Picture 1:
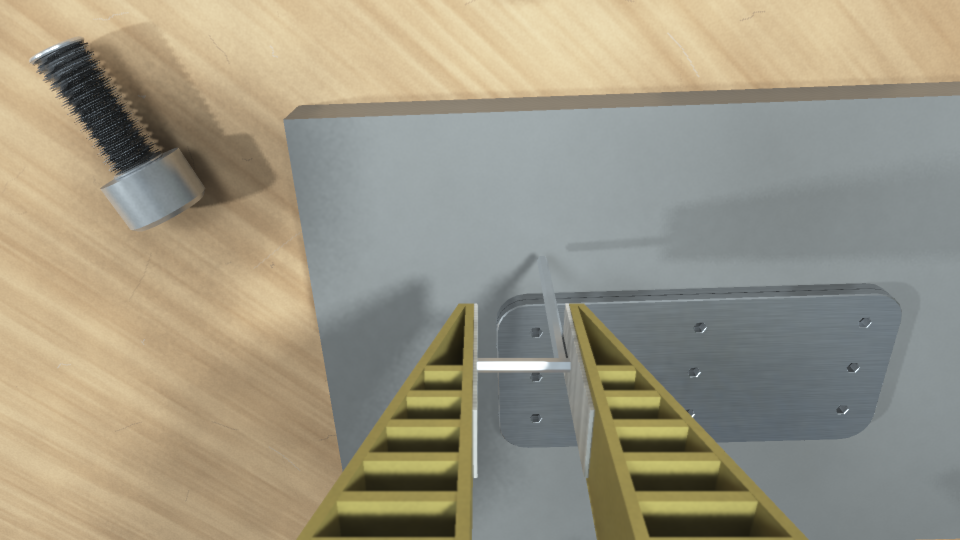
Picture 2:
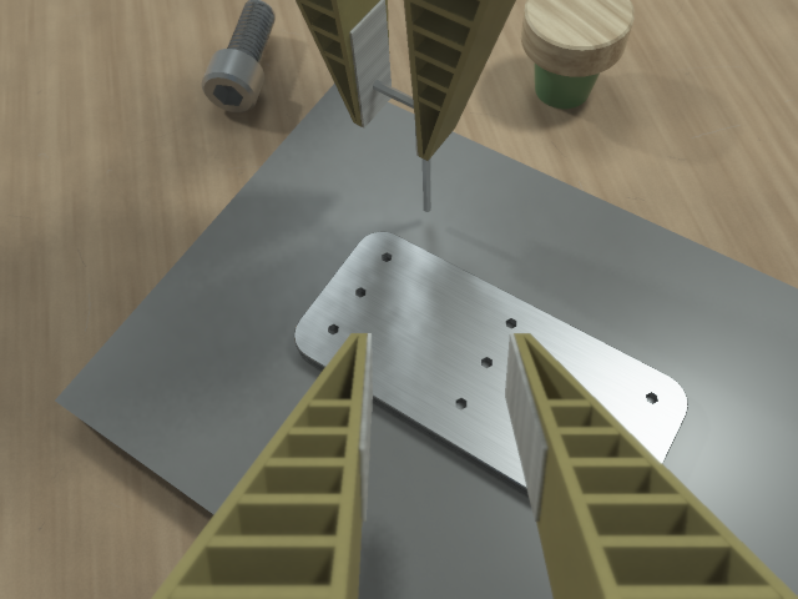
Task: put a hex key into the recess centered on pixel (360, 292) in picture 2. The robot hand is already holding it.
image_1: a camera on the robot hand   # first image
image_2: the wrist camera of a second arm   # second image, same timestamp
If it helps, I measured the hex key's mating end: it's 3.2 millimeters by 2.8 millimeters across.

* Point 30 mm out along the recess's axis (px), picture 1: (543, 439)
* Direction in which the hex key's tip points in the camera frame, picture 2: [0.05, 0.46, 0.88]
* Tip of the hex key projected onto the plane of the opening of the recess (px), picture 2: (427, 209)
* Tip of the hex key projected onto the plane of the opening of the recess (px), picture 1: (542, 259)
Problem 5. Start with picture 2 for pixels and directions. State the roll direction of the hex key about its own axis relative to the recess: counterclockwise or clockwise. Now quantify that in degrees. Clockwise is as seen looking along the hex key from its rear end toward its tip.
Clockwise, 2°
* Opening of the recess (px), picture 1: (536, 377)
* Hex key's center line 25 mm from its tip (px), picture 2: (426, 167)
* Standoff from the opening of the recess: 0.2 mm
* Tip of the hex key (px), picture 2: (427, 209)
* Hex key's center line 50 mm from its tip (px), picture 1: (560, 354)
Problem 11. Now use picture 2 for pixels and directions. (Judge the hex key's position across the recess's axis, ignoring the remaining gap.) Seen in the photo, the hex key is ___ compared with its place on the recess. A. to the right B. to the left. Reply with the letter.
A
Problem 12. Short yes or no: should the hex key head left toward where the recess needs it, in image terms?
Yes
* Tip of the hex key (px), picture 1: (542, 260)
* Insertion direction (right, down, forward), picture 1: [0.00, -0.45, 0.89]
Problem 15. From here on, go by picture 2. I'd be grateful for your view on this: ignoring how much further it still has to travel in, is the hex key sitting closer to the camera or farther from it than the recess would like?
farther
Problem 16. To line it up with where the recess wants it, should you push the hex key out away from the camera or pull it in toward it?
Pull in
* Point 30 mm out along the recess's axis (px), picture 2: (351, 248)
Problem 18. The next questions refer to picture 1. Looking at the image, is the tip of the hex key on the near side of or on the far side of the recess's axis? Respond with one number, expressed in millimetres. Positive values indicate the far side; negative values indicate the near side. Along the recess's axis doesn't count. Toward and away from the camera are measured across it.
-41.7
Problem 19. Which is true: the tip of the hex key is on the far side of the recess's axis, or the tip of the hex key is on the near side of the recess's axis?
Near side
